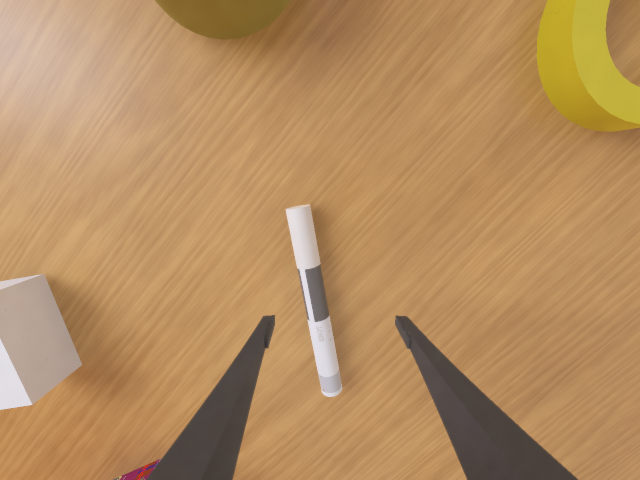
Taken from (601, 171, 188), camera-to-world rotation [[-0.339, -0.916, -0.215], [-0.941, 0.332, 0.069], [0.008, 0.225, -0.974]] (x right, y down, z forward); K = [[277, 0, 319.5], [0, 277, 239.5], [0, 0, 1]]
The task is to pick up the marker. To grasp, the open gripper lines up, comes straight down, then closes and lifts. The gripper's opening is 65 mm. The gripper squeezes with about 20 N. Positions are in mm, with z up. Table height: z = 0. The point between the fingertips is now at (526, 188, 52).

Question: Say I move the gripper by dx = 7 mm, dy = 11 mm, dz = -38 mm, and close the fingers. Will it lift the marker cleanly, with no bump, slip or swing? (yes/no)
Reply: no

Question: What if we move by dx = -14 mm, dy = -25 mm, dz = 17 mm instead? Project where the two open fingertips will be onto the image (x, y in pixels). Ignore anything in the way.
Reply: (328, 344) and (462, 345)

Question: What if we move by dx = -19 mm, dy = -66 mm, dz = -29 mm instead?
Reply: (388, 288) and (489, 289)
